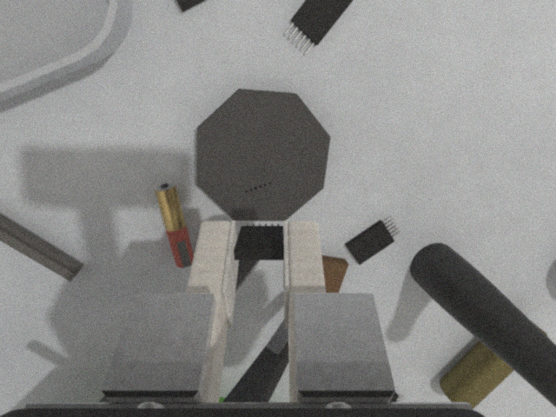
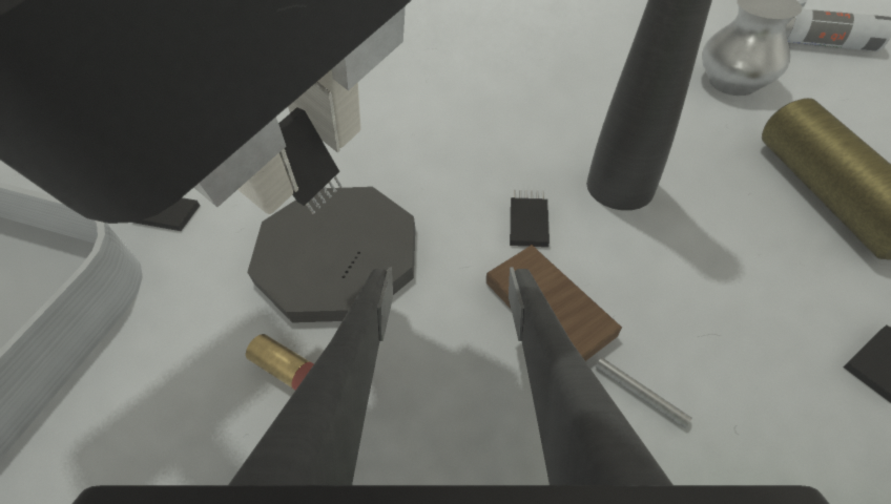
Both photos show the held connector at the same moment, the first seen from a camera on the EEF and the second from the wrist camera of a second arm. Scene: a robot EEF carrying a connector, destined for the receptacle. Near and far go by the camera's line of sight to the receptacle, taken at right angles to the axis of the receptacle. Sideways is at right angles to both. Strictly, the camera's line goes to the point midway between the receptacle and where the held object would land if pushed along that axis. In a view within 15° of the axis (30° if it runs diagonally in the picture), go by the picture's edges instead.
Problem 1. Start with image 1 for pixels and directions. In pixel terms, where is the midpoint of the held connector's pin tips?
(262,224)
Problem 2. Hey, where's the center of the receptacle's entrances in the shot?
(258,187)
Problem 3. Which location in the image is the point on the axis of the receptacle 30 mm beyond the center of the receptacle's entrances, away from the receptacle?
(266,209)
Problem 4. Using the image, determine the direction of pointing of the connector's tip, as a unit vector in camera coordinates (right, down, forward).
[0.00, -0.27, 0.96]
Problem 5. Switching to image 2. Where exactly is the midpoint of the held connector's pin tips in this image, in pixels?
(327,199)
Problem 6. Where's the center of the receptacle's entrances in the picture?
(351,264)
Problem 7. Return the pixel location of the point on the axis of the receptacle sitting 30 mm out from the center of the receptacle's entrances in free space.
(335,212)
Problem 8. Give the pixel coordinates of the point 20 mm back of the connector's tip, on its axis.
(299,155)
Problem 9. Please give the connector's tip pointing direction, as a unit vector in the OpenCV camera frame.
[0.22, 0.55, 0.80]
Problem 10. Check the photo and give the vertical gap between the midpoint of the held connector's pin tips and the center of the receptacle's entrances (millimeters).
40
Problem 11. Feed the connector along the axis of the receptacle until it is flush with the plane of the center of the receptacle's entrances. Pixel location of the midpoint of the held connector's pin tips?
(350,272)
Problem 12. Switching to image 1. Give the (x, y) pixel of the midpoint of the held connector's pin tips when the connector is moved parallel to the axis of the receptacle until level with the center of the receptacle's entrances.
(252,192)
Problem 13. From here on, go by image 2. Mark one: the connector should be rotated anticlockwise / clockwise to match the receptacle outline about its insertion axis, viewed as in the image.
anticlockwise
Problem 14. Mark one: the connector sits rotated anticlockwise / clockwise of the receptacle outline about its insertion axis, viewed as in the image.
clockwise
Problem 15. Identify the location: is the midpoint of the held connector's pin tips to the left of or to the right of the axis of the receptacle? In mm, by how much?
1 mm left
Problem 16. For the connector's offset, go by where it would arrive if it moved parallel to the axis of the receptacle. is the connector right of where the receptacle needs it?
no
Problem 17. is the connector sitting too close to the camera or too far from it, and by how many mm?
too close to the camera, 4 mm
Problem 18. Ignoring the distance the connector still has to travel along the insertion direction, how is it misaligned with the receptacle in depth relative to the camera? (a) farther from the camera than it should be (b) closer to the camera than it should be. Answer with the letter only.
b
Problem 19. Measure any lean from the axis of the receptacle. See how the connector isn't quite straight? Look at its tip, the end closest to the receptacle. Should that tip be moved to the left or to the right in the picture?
Left
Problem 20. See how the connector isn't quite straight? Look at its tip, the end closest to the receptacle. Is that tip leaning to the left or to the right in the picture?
Right
